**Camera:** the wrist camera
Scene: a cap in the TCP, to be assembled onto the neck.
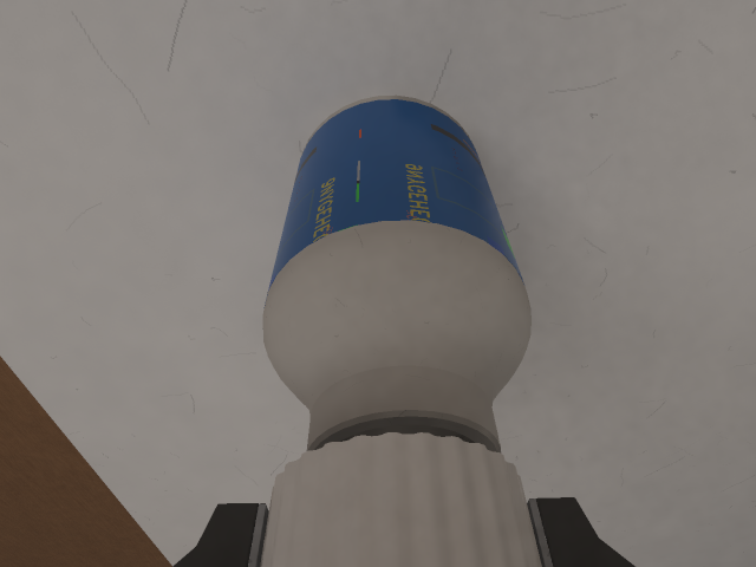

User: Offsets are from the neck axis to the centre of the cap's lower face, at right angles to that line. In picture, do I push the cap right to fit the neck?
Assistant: Yes

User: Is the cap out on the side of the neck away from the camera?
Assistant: No

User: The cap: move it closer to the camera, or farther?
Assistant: Farther
